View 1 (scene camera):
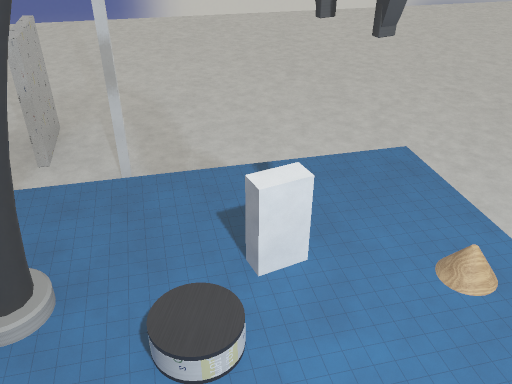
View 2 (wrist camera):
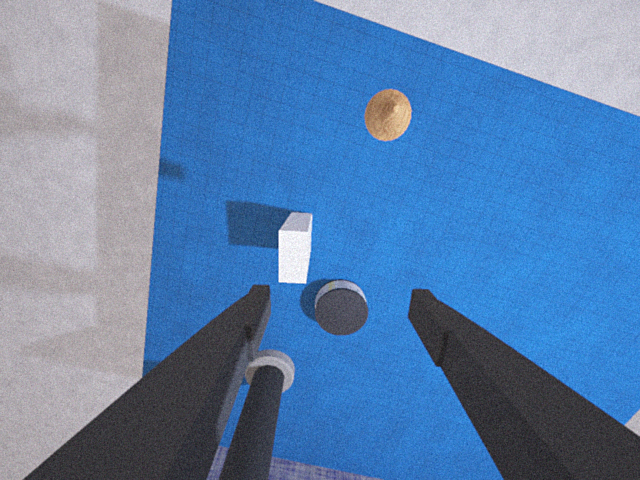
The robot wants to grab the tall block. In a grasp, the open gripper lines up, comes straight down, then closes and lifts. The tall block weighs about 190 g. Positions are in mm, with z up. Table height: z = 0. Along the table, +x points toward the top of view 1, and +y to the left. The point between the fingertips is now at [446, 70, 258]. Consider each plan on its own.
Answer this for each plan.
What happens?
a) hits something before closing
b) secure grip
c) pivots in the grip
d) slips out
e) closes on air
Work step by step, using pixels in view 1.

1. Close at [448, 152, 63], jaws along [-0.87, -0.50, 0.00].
Open fingertips: [235, 206] and [266, 239]
Their height above the table: 63 mm
Way in: clear.
The fingers overlap it by 46 mm from their tips.
Width at the pads: 31 mm
Once gripped, the pads press on it head-on.
Weight: about 190 g
Center of mass: [278, 219], 30 mm horizontally from the middle of where it's gripped
The pads can hold that.
Answer: b

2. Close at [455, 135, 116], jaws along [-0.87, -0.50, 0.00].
Open fingertips: [251, 159] and [286, 188]
Their height above the table: 116 mm
Way in: clear.
Between the pads: nothing. They close 7 mm short of it.
Answer: e

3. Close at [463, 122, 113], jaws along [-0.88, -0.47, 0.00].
Open fingertips: [264, 159] and [298, 188]
Their height above the table: 113 mm
Way in: clear.
Between the pads: nothing. They close 3 mm short of it.
Answer: e

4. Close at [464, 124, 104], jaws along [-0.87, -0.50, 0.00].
Open fingertips: [261, 165] and [296, 194]
Their height above the table: 104 mm
Way in: clear.
The fingers overlap it by 5 mm from their tips.
Width at the pads: 31 mm
Once gripped, the pads press on it head-on.
Weight: about 190 g
Center of mass: [278, 219], 2 mm horizontally from the middle of where it's gripped
The pads can hold that.
Answer: b

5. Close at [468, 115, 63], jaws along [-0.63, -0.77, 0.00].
Open fingertips: [261, 200] and [310, 222]
Their height above the table: 63 mm
Way in: clear.
The fingers overlap it by 46 mm from their tips.
Width at the pads: 40 mm
Once gripped, the pads press on it about 10° from head-on.
Weight: about 190 g
Center of mass: [278, 219], 9 mm horizontally from the middle of where it's gripped
The pads can hold that.
Answer: b
